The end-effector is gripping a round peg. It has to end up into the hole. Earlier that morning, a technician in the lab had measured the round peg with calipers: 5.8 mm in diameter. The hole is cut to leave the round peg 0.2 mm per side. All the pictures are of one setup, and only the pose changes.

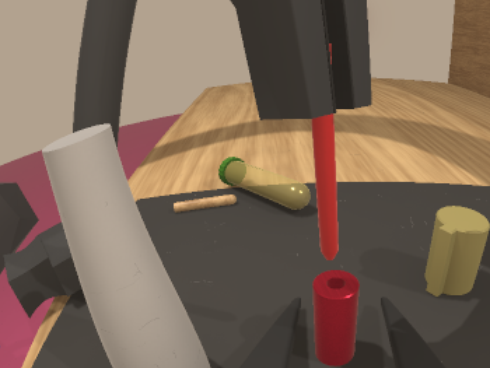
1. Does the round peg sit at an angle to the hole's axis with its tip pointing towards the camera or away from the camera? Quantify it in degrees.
Away, 5 degrees

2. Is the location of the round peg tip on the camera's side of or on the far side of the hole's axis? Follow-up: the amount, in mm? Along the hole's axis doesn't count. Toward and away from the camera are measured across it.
Far side, 2 mm

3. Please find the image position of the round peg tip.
(329, 257)

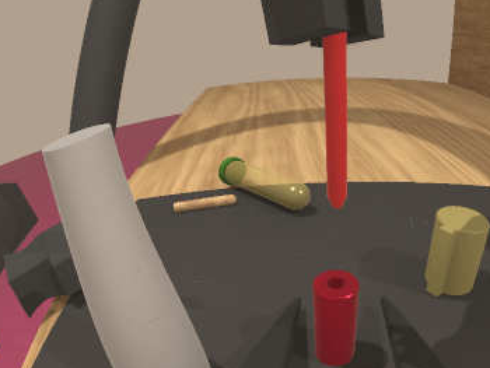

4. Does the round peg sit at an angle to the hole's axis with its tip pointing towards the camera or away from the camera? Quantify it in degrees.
Away, 2 degrees

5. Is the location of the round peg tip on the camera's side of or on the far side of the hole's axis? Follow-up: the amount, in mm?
Far side, 2 mm

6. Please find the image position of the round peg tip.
(337, 206)

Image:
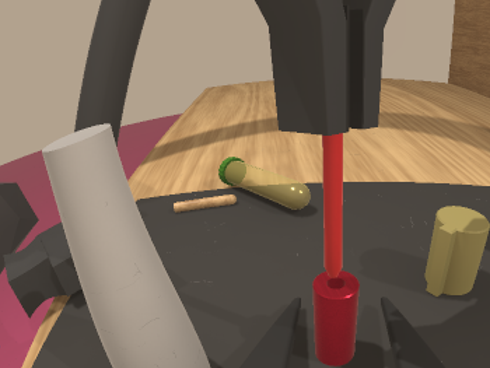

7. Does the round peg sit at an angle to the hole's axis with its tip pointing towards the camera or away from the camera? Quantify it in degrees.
Towards, 6 degrees

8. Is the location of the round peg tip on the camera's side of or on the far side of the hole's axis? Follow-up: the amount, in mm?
Far side, 1 mm

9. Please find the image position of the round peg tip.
(333, 275)

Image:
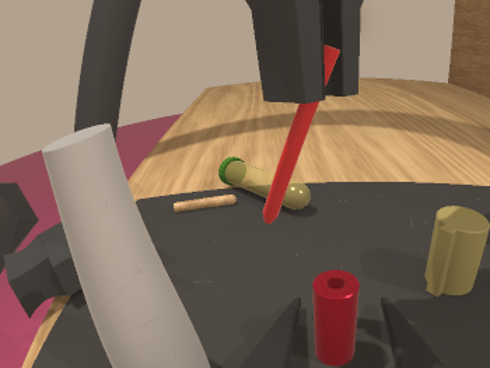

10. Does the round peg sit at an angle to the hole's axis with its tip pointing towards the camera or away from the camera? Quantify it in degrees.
Away, 5 degrees

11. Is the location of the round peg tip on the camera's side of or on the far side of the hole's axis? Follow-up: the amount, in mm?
Far side, 25 mm

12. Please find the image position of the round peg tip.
(267, 221)

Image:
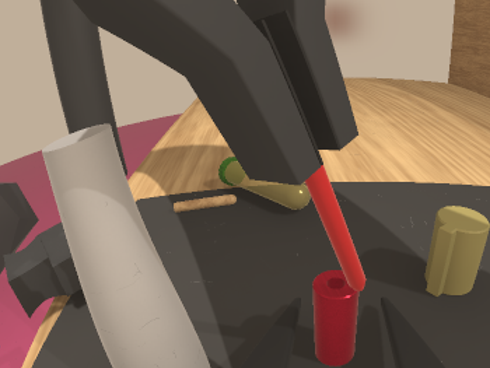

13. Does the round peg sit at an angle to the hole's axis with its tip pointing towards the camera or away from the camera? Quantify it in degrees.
Away, 9 degrees

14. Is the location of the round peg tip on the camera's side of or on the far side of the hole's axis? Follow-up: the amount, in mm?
Camera's side, 6 mm

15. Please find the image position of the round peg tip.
(359, 288)

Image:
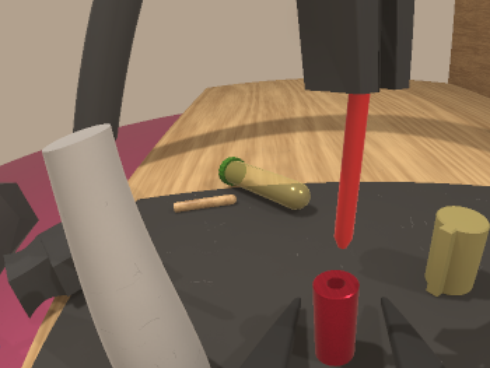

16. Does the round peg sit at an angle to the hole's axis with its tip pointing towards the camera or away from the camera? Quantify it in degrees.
Towards, 5 degrees

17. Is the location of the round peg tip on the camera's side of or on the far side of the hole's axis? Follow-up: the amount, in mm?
0 mm

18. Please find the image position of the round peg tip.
(342, 246)

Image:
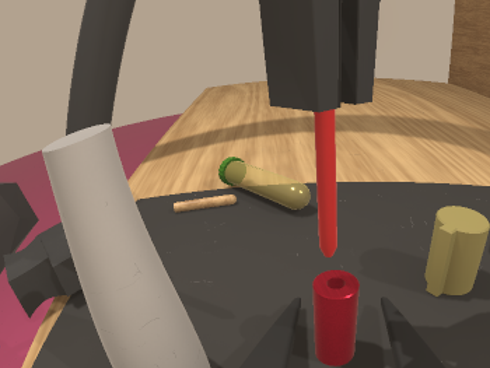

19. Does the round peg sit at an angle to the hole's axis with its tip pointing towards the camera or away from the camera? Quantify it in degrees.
Towards, 5 degrees

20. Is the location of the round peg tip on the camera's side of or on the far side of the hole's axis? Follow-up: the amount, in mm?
Far side, 3 mm

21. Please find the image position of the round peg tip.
(328, 255)
